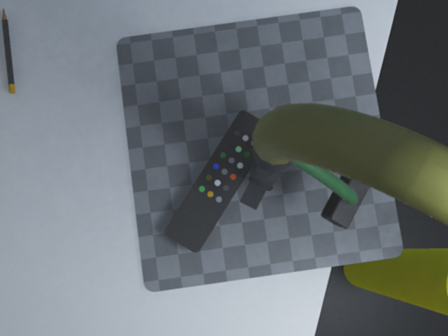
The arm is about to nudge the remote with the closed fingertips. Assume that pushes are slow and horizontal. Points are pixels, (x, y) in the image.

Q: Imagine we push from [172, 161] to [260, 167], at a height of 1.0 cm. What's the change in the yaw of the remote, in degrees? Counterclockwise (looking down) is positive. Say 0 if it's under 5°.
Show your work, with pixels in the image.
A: In the image, it goes mostly right.
The center of mass is at [219, 180].
The push's line passes above the center of mass.
Pushing right, above the center of mass, turns it clockwise.
Answer: -21
